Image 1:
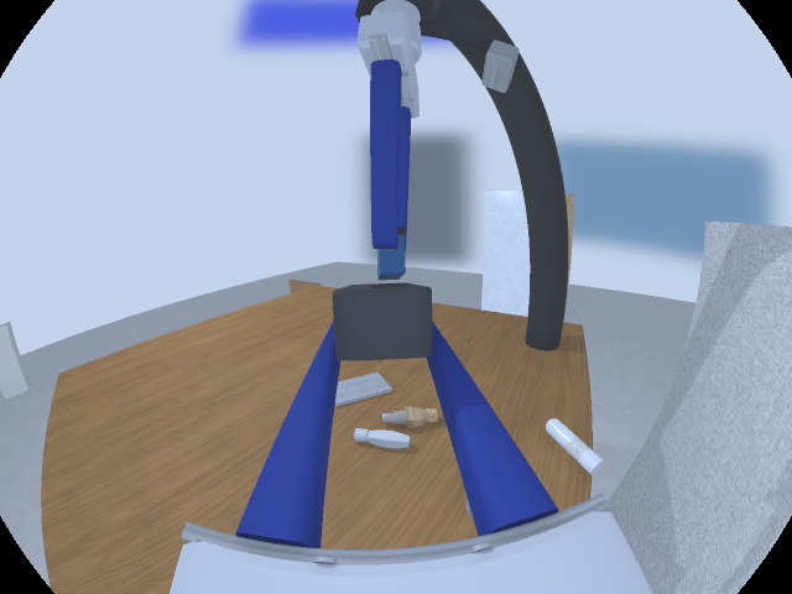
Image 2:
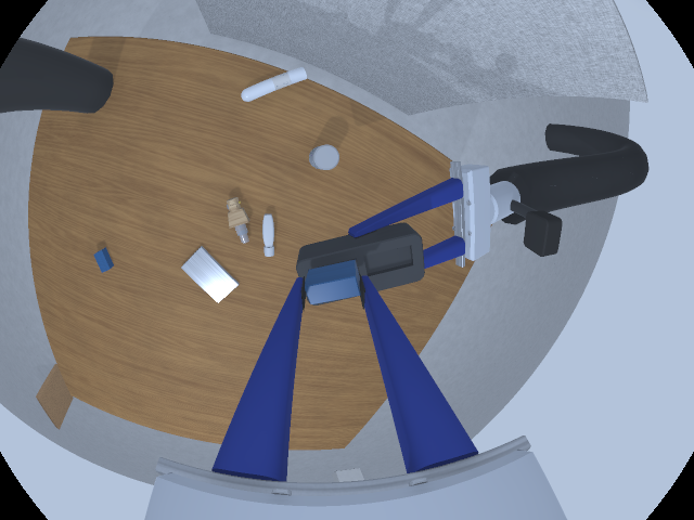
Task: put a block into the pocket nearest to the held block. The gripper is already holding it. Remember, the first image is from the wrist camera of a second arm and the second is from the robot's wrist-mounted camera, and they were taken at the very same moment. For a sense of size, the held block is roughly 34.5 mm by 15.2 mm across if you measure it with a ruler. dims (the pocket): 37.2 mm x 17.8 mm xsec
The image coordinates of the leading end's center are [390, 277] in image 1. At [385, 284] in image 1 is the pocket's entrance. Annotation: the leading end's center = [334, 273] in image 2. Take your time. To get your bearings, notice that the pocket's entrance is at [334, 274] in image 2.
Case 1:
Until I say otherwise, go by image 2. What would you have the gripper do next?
Tilt the block's tail end 6 degrees right, pivoting on its leading end. Move the block 3.2 mm farther from the camera. Then slide it straight in.
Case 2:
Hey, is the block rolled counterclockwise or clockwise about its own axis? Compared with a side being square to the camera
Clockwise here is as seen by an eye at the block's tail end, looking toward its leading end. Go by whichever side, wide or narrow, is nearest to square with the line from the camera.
counterclockwise
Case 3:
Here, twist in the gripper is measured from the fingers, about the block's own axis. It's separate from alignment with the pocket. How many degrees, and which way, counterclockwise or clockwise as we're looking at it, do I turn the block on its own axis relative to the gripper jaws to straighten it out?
15 degrees clockwise
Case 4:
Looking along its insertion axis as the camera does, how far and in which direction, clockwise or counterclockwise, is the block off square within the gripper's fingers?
It's 15° counterclockwise off square in the fingers.
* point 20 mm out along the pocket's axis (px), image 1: [384, 253]
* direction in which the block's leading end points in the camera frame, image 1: [0.03, 1.00, -0.04]
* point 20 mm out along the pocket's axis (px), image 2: [336, 288]
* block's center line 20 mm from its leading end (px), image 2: [332, 288]
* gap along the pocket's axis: 4.5 mm
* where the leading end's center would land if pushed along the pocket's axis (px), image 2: [334, 270]
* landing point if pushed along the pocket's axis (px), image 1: [390, 284]
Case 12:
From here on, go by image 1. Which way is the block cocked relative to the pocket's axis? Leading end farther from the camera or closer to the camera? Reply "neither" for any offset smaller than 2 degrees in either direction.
closer
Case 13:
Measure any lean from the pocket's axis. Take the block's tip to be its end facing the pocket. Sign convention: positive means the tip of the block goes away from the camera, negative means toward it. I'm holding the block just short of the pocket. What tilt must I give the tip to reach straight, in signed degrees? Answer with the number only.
6
